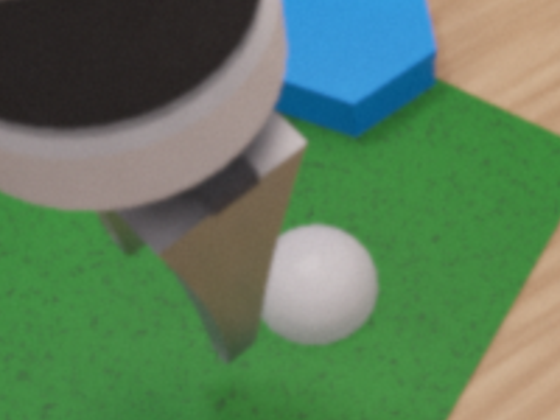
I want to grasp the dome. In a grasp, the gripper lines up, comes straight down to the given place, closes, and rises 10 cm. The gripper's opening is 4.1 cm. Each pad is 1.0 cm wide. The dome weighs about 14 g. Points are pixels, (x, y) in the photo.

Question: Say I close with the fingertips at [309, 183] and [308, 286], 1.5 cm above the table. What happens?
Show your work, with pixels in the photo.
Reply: Way in: a finger hits the dome at [310, 278].
Answer: A finger hits the dome on the way in.
